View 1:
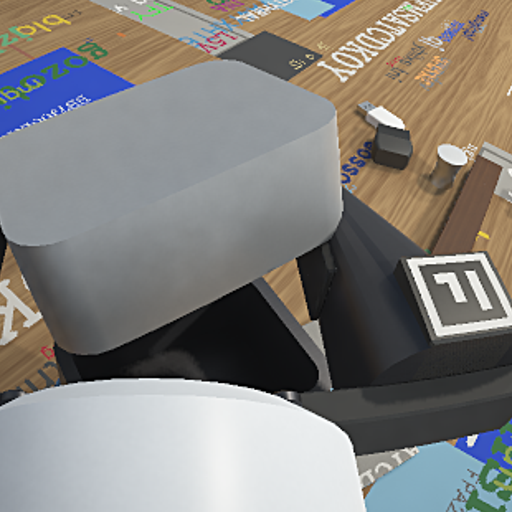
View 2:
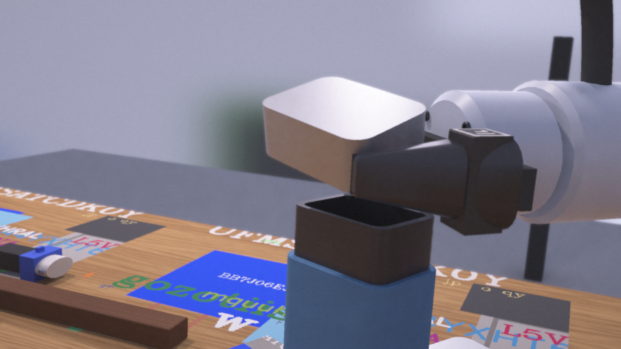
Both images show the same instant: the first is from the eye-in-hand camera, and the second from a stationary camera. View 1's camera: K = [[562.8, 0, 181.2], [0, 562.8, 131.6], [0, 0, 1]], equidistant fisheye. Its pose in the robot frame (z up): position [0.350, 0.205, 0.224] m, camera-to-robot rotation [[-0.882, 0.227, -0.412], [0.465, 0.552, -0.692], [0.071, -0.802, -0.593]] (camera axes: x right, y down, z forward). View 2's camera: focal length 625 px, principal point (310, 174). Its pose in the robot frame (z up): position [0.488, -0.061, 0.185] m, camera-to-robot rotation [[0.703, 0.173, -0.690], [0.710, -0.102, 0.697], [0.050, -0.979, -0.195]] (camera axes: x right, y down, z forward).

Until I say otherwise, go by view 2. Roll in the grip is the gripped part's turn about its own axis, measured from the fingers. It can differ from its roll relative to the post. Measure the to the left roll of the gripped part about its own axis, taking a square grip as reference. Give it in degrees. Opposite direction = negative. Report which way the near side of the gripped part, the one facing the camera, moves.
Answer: -23
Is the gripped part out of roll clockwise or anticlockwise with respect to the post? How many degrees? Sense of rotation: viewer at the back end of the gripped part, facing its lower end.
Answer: Clockwise, 1 degree
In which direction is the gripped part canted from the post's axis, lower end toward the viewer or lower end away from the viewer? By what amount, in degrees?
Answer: Away, 18 degrees
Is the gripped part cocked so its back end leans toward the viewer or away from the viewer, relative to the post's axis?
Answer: Toward
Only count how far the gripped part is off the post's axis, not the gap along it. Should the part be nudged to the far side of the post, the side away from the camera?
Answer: Yes
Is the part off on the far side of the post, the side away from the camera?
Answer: No
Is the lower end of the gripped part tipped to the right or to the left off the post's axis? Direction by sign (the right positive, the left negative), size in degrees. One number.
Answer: 3
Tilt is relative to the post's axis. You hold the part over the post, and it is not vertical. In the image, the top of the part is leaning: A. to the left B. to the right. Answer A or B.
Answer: A
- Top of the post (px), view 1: (195, 363)
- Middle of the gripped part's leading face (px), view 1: (171, 233)
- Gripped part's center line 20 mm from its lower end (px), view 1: (149, 146)
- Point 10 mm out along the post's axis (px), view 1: (199, 339)
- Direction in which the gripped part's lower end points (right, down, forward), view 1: [0.20, 0.88, 0.44]
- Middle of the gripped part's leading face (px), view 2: (343, 155)
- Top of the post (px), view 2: (364, 209)
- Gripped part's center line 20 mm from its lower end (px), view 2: (342, 112)
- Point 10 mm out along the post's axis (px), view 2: (365, 188)
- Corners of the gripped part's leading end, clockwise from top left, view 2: (258, 151), (331, 120), (431, 158), (357, 199)
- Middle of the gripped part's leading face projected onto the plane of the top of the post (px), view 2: (339, 214)
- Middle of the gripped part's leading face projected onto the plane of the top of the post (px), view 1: (165, 309)
